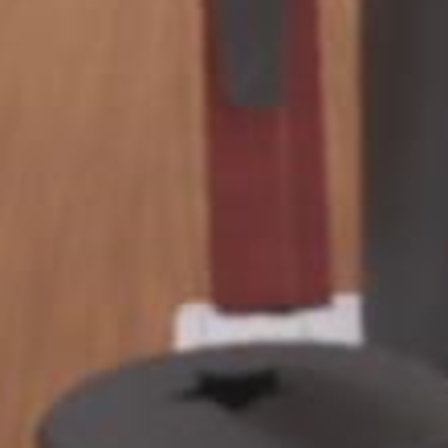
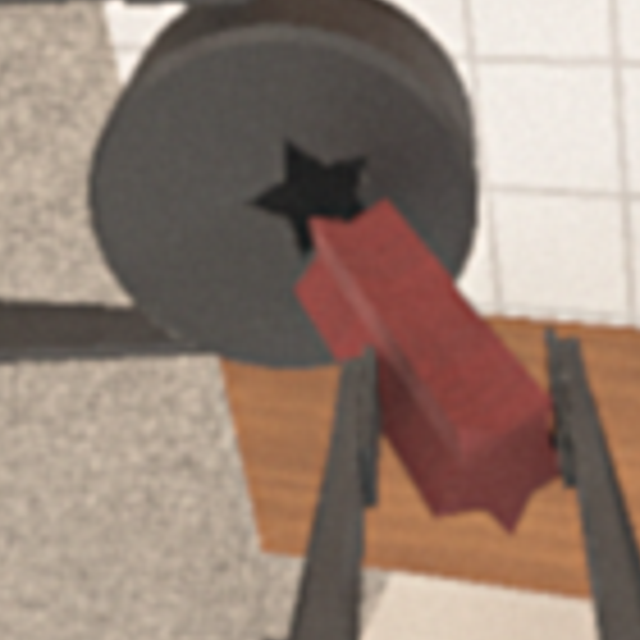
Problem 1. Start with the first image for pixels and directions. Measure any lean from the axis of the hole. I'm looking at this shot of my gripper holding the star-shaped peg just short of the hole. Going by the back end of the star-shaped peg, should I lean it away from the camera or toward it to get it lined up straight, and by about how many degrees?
Toward the camera, 22°
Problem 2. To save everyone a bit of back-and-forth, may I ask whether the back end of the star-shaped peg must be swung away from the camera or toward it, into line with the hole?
Toward
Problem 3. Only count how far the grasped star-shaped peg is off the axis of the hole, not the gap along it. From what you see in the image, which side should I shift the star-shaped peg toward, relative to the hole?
The left
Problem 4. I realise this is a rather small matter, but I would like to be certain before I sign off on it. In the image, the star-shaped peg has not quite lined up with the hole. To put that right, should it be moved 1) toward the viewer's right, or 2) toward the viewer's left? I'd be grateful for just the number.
2
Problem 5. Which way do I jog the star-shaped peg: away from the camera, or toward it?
toward
